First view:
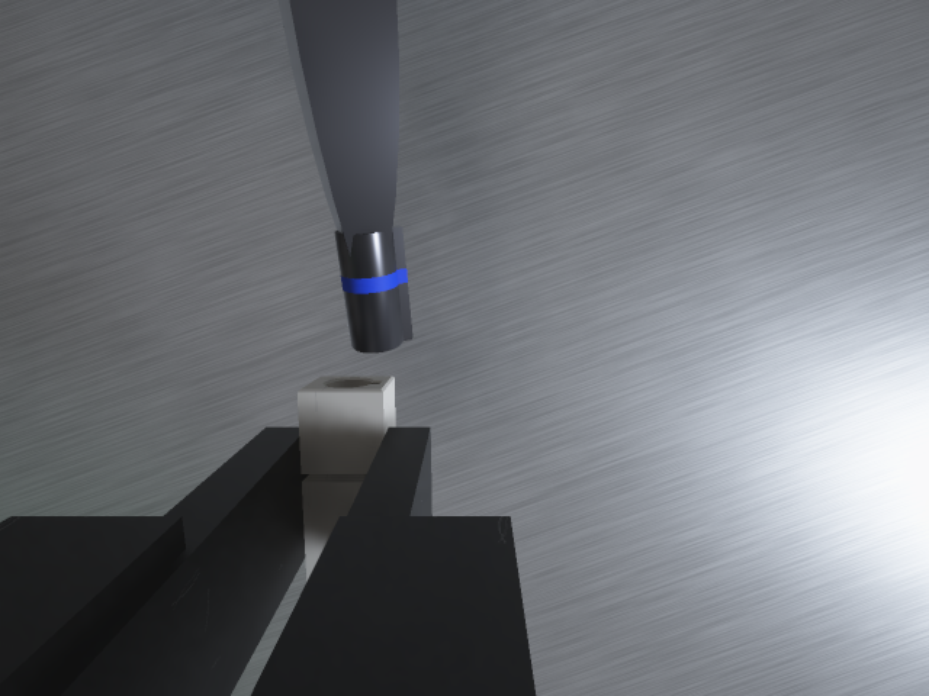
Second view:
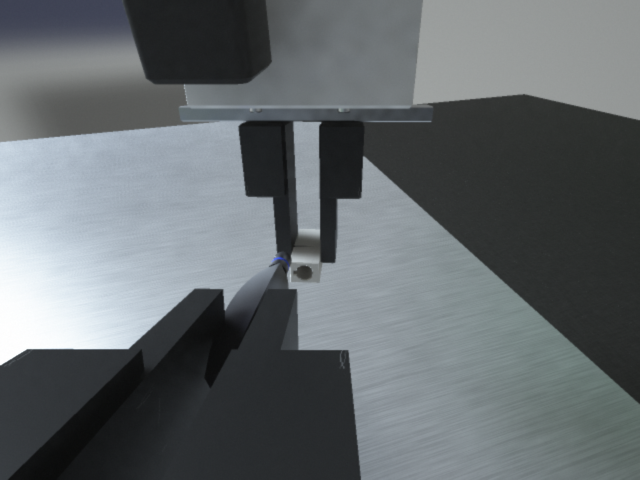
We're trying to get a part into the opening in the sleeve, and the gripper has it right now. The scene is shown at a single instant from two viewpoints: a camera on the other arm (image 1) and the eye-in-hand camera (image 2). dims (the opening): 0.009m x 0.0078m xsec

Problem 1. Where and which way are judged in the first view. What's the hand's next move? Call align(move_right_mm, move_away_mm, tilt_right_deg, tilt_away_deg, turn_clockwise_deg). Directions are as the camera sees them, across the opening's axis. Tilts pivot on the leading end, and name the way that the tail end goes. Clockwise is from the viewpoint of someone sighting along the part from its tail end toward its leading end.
align(-4.6, 13.8, 6, 13, 22)
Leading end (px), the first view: [377, 343]
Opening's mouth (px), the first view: [349, 382]
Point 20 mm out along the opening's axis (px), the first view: [345, 265]
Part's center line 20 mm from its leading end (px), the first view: [360, 200]
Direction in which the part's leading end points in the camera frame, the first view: [0.04, 0.93, 0.37]
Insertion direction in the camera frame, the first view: [0.00, 0.99, 0.13]
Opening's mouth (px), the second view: [304, 273]
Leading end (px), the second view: [283, 259]
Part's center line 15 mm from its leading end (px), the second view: [277, 272]
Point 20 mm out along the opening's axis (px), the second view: [298, 300]
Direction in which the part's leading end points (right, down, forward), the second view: [0.03, -0.24, 0.97]
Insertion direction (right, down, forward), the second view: [0.07, -0.47, 0.88]
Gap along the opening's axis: 8.5 mm
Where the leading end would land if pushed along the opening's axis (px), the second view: [286, 249]
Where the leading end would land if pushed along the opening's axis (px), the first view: [379, 400]
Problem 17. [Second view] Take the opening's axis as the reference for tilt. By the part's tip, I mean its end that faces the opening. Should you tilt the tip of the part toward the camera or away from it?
toward
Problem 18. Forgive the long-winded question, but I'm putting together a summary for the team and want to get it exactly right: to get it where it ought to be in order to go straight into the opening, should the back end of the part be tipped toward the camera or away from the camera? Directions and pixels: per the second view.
Away
